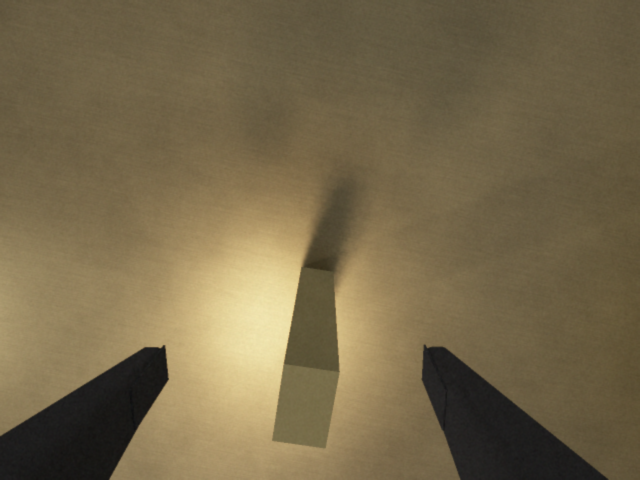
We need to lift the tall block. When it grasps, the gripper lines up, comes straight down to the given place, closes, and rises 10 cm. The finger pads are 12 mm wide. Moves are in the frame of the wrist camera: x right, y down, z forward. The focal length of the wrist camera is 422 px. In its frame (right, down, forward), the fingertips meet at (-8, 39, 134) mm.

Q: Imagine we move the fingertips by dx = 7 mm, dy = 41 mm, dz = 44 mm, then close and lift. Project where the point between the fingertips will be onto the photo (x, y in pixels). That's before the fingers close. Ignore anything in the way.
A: (317, 428)

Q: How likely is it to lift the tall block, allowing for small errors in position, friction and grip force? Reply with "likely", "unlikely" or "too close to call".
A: unlikely
